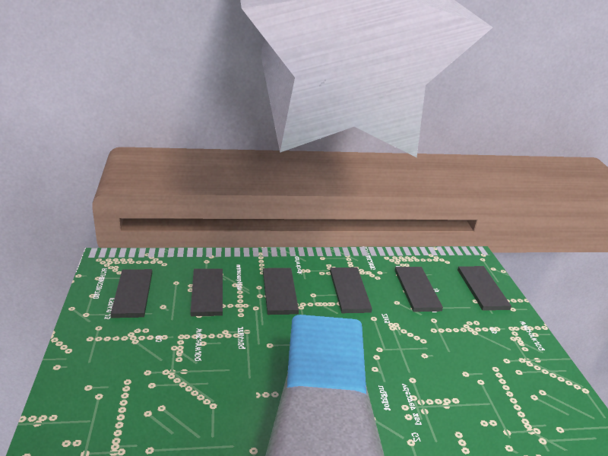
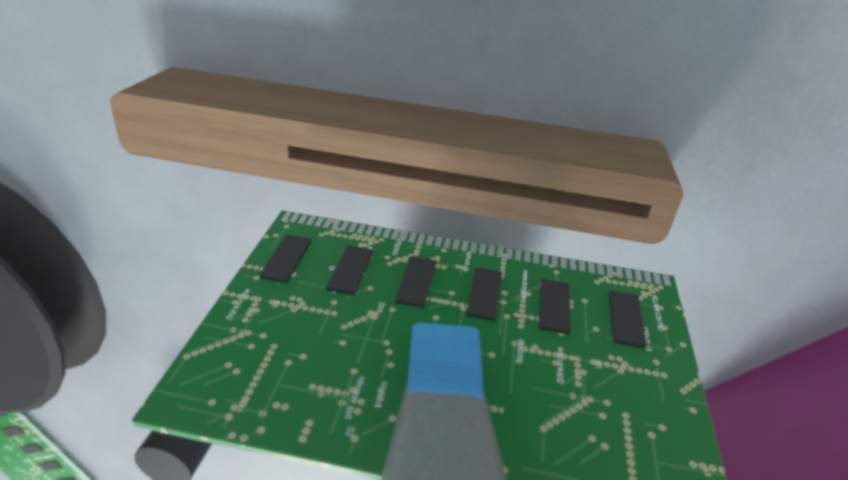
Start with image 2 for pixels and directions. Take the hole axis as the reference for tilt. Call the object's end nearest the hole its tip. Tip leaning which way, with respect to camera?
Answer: Toward the camera.
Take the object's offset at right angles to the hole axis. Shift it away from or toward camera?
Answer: Toward
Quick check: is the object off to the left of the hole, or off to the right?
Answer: It's off to the right.
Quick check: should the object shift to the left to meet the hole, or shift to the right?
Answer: It should shift to the left.
